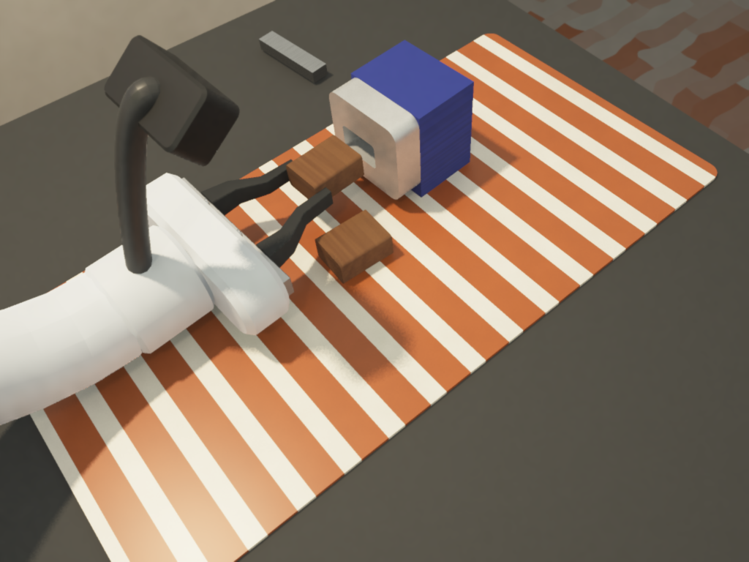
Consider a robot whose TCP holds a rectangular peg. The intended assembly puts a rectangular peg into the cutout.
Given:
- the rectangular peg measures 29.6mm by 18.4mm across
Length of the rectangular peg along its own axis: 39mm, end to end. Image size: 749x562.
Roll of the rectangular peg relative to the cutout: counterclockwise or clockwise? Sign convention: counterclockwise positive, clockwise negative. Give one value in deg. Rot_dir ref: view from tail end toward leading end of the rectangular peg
0
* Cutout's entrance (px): (359, 147)
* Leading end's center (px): (348, 155)
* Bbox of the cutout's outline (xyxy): [342, 124, 375, 169]
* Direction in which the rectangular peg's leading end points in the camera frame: [0.74, -0.57, 0.35]
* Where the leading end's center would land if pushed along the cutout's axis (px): (359, 147)
